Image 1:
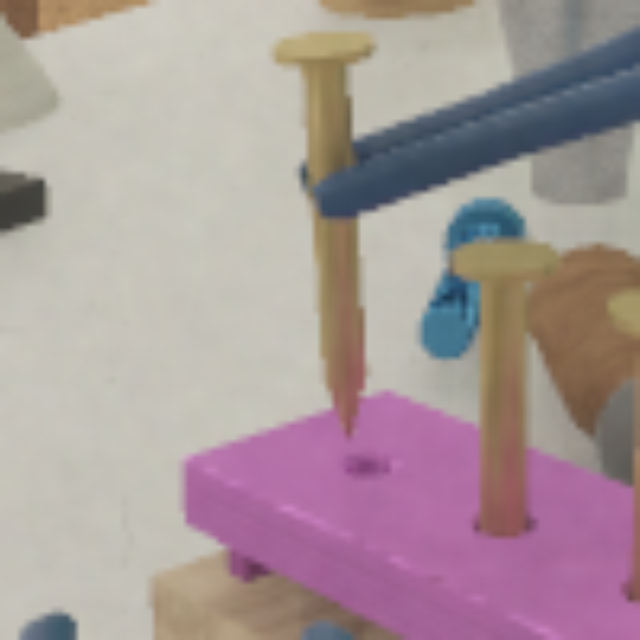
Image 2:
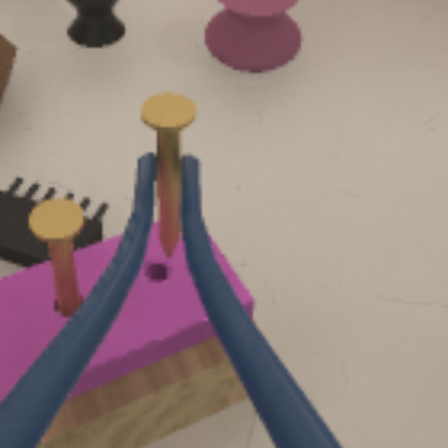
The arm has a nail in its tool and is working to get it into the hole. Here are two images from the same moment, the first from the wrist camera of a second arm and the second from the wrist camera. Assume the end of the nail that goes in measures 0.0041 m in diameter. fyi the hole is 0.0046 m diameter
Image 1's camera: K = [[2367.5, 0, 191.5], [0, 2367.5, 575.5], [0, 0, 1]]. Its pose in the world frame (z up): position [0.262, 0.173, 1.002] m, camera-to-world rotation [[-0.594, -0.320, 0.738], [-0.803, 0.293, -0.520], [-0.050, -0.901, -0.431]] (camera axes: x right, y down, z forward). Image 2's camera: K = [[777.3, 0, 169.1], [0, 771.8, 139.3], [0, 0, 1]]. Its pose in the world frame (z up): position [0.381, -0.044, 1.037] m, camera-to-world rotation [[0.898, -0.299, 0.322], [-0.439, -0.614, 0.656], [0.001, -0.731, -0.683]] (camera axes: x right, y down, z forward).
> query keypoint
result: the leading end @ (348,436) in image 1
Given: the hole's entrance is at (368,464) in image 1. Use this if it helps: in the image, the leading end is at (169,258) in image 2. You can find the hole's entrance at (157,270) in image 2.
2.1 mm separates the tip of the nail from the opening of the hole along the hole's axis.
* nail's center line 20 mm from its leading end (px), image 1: (335,233)
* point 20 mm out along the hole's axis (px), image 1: (364,260)
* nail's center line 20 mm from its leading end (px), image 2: (168,185)
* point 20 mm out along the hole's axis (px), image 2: (156,201)
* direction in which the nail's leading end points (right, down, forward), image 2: [0.00, 0.76, 0.65]
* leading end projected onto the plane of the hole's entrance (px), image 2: (169,265)
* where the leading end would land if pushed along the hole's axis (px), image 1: (349,456)
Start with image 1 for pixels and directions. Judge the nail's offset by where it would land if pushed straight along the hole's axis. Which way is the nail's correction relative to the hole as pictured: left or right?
Right
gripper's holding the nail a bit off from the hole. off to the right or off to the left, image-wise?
to the left
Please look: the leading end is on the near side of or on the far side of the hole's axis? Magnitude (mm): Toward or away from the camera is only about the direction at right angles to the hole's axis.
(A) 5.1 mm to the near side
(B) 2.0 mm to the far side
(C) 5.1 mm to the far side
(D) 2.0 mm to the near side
B
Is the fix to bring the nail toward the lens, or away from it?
Toward the lens, 2.0 mm.
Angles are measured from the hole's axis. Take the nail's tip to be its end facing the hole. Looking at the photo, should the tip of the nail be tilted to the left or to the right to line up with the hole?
To the left.
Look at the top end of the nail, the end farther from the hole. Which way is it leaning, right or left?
Left
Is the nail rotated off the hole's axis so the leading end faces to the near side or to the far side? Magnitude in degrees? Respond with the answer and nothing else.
far side, 1°
